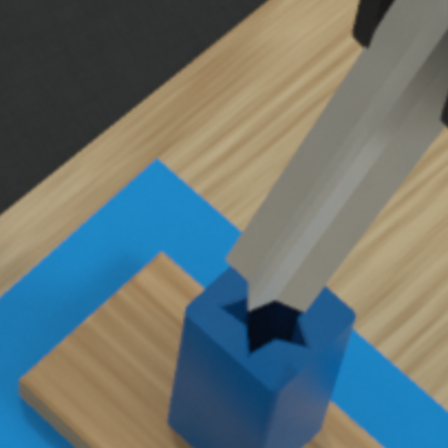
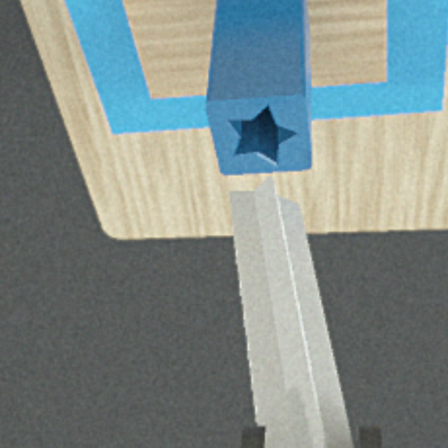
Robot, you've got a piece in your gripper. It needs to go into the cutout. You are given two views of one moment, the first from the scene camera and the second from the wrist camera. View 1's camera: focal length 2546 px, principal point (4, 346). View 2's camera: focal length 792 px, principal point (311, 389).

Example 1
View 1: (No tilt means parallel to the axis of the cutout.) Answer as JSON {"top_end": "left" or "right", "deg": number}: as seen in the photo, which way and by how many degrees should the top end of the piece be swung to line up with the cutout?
{"top_end": "left", "deg": 11}

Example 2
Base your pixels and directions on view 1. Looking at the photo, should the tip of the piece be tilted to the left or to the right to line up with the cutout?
To the right.

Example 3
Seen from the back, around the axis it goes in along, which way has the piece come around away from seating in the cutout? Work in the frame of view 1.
Clockwise

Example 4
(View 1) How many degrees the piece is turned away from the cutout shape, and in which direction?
5° clockwise

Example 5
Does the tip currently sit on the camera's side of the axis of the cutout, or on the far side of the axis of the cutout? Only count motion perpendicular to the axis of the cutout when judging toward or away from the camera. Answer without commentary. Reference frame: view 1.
Camera's side

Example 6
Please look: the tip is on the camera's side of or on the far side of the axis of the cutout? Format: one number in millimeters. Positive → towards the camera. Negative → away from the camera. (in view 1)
2.7

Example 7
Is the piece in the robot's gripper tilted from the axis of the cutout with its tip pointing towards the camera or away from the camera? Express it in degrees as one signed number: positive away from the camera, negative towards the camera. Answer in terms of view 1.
-3

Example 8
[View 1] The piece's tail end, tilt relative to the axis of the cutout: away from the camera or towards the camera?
Away

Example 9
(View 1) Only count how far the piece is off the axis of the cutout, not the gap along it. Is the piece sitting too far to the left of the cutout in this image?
Yes

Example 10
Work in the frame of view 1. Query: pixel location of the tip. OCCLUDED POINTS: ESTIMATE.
(270, 276)

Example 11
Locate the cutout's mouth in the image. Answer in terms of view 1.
(270, 313)

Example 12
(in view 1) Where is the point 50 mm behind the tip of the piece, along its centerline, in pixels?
(368, 137)

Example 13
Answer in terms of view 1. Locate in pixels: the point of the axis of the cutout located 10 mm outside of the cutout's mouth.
(276, 289)

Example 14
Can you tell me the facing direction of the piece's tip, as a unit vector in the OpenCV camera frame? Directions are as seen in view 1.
[-0.21, 0.41, 0.89]

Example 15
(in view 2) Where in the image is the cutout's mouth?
(260, 137)

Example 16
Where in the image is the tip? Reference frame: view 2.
(261, 204)

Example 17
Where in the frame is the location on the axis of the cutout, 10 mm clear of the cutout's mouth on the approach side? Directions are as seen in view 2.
(259, 166)

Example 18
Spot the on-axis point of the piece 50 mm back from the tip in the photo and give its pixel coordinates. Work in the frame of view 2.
(287, 360)

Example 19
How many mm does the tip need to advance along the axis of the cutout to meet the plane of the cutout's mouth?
19.5 mm

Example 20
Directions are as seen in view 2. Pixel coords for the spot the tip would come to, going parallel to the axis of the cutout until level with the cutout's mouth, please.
(263, 147)

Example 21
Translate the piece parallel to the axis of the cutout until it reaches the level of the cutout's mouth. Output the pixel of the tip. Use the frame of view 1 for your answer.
(259, 324)

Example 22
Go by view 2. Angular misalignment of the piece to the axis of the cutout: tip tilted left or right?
Left

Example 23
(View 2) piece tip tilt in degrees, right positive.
-7
